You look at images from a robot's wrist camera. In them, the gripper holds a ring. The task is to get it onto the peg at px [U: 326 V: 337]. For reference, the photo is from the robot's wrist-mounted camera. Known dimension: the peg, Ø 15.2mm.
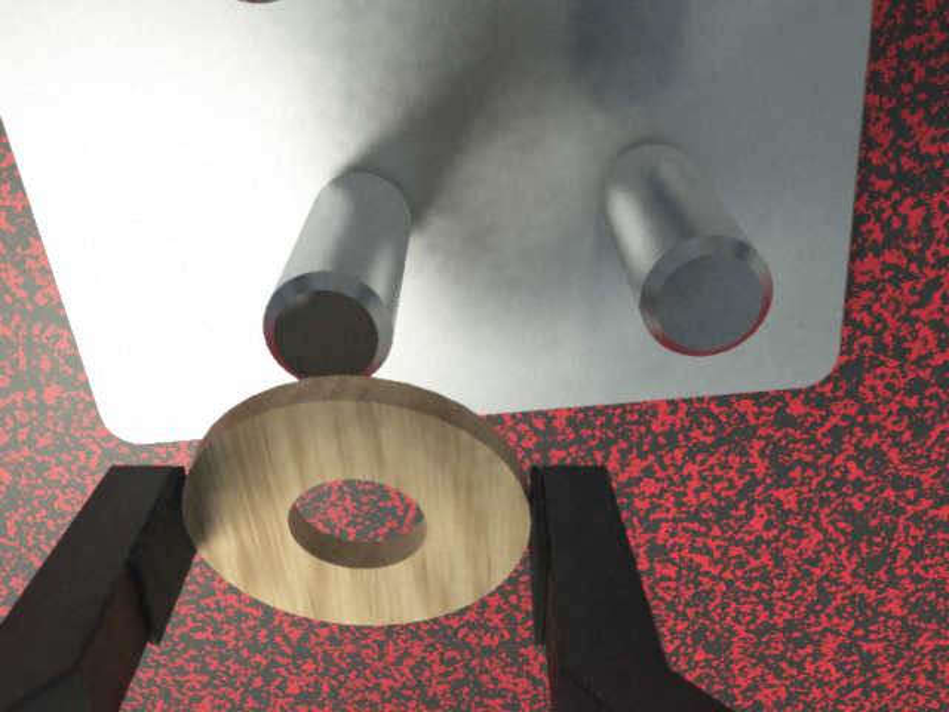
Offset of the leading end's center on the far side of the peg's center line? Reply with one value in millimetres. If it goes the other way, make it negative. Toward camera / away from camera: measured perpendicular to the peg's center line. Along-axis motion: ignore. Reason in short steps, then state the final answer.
Leading end at (361, 498), peg at (326, 337)
Gap along the axis ≈ 5.9 mm
Pushed straight on, it lands at (366, 470)
Its miss has a component of 120.7 px to the far side
Scale that way ≈ 7.2 px/mm
Offset = 120.7 / 7.2 = 16.8 mm
Final answer: 16.8
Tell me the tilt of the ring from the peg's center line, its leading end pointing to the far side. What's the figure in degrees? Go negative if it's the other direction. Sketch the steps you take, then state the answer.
If it were straight, the ring would be seen about 37° from end-on
It's seen about 50° from end-on
Its back end leans 50 - 37 = 13° to the far side, so its leading end points to the near side
Final answer: -13
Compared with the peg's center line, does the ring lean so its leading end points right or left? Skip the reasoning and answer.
Left
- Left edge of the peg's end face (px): (274, 326)
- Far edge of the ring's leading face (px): (334, 595)
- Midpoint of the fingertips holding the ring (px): (361, 505)
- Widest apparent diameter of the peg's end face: 106 px
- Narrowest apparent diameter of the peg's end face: 92 px
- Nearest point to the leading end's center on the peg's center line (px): (318, 362)
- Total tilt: 13 deg
